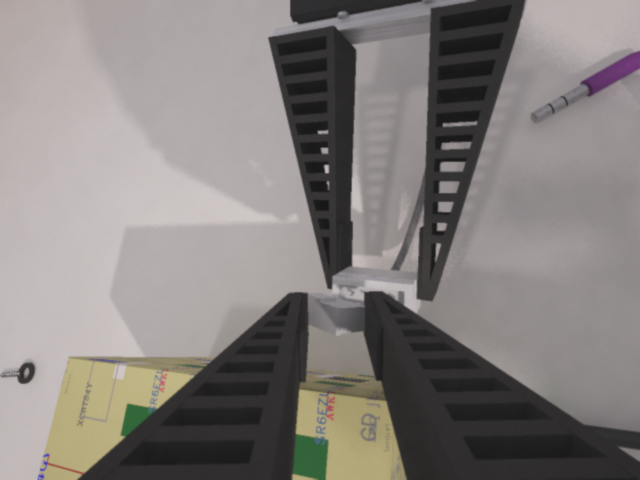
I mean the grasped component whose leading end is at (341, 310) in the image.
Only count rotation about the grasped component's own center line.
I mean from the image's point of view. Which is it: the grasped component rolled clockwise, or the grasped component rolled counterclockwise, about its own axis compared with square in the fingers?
clockwise
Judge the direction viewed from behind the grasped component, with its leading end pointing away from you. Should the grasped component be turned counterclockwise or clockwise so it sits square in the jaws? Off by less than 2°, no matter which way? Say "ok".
counterclockwise
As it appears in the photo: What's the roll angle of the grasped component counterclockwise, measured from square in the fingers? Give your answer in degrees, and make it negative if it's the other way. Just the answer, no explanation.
-10
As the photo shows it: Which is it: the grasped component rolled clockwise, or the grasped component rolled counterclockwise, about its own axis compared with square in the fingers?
clockwise
